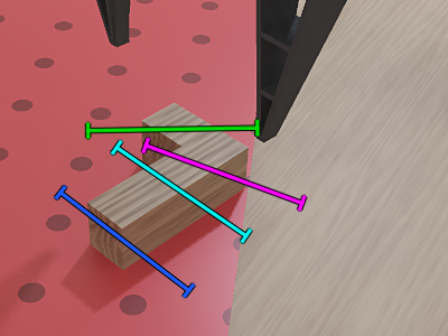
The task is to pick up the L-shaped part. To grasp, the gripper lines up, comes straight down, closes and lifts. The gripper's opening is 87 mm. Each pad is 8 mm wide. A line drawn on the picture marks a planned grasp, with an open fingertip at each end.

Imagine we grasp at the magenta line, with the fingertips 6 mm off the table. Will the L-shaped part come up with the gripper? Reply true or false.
false
